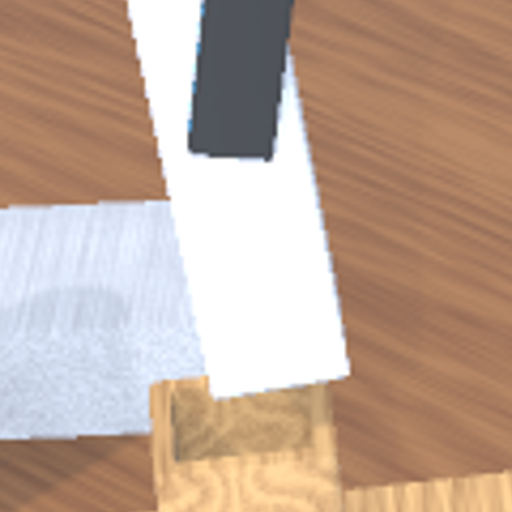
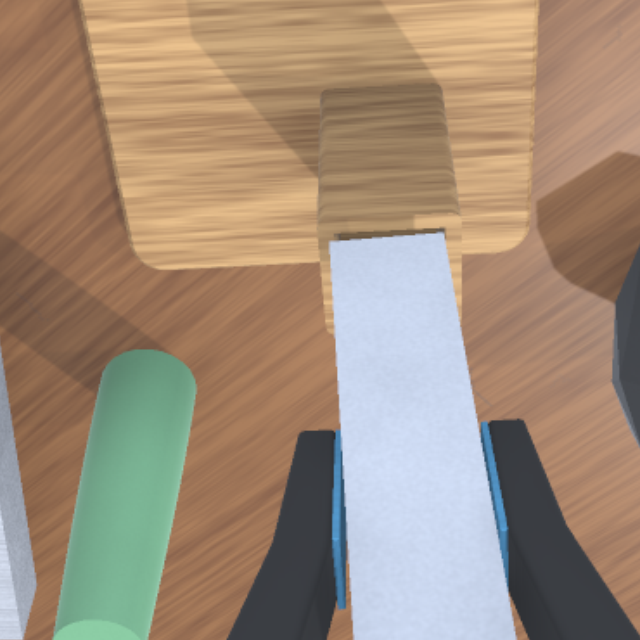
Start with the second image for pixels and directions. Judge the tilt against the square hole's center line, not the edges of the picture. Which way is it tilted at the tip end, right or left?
left
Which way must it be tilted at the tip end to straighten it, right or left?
right
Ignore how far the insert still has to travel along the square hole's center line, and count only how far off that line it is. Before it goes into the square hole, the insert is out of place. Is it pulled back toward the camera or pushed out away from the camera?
Pulled back
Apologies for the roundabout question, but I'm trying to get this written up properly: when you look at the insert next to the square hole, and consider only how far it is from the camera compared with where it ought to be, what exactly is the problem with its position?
It's too close to the camera
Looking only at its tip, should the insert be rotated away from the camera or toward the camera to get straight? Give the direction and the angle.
Away from the camera, 4°
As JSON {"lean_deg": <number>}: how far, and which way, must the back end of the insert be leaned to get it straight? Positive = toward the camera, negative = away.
{"lean_deg": 4}
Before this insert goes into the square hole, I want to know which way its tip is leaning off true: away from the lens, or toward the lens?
Toward the lens
